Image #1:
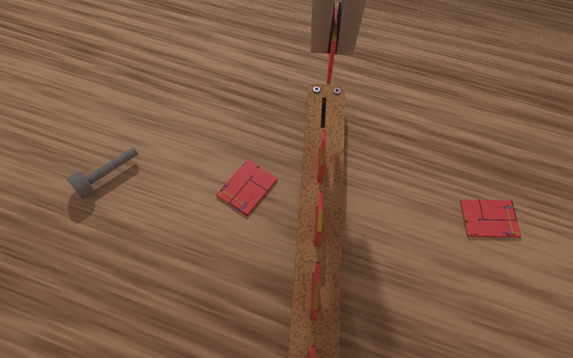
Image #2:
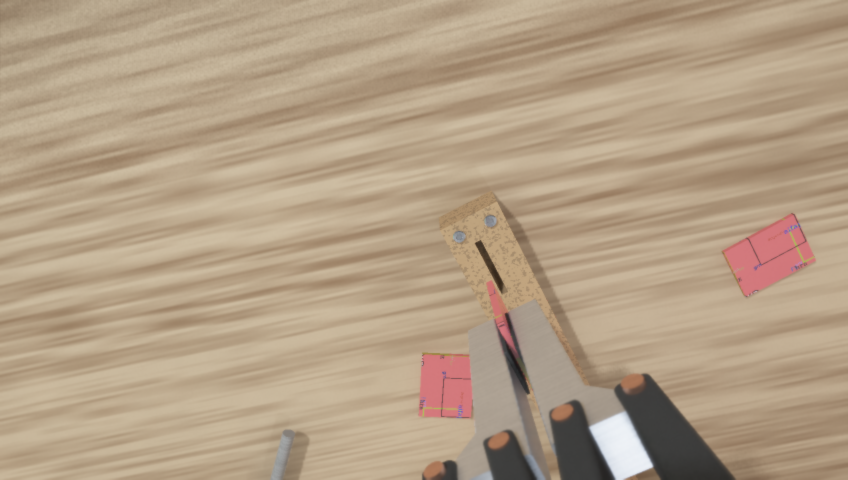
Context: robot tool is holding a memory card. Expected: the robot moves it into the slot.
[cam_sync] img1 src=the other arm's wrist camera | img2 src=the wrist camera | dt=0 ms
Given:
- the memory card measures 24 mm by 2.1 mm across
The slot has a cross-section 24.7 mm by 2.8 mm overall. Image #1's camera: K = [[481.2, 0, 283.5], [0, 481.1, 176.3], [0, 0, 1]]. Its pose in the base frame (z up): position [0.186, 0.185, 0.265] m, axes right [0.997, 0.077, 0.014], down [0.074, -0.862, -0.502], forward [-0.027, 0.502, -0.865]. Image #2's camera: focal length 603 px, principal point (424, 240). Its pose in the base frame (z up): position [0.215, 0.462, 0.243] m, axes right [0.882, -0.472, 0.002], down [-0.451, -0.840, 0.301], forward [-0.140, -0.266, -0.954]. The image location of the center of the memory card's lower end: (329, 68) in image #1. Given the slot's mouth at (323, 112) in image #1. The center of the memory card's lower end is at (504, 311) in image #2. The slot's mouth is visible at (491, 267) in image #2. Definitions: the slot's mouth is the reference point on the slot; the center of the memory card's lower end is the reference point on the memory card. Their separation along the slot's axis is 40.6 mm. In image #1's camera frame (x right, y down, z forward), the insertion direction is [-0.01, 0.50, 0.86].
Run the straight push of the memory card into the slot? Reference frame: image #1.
Yes. It's lined up and straight, so guide it straight in.
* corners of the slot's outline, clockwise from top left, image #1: (322, 97), (326, 97), (325, 128), (320, 127)
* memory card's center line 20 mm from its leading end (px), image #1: (332, 42)
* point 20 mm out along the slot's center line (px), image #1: (326, 91)
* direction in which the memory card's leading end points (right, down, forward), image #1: [-0.01, 0.50, 0.86]
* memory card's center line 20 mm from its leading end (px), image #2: (513, 338)
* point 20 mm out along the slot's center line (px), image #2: (497, 286)
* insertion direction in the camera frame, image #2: [0.00, -0.30, 0.95]
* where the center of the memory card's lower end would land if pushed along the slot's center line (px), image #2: (491, 268)
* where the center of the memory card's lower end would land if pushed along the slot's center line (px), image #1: (323, 112)
